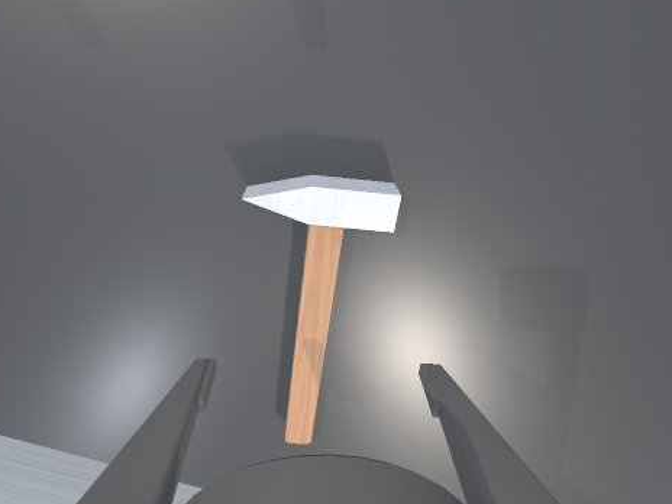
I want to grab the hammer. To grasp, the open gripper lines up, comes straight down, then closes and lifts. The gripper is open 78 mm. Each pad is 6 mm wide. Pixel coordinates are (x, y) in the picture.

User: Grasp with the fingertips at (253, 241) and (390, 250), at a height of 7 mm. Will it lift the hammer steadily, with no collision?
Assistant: Yes.
